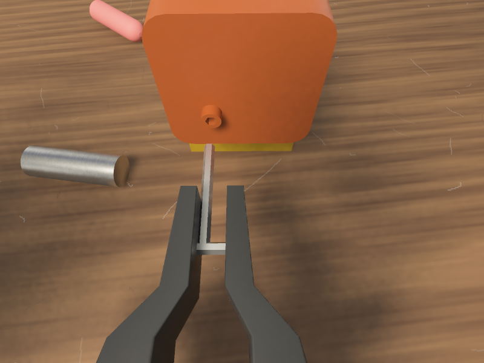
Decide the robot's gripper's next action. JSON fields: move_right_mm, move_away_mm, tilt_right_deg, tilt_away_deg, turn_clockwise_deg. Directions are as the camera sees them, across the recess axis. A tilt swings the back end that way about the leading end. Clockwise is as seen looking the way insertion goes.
{"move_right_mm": 0.0, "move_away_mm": 0.1, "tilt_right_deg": 0, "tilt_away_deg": 0, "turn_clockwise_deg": 0}
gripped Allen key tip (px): [209, 146]
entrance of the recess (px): [211, 121]
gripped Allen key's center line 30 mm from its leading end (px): [203, 244]
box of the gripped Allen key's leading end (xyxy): [204, 143, 214, 148]
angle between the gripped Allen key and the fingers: 0°
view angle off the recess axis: 48°
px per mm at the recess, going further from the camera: 2.1
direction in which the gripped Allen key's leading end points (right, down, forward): [0.00, -0.87, 0.50]
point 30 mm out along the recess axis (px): [205, 208]
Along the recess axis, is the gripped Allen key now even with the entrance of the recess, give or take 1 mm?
no
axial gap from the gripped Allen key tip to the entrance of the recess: 9.7 mm
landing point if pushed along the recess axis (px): [211, 121]
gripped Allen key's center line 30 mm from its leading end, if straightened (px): [203, 243]
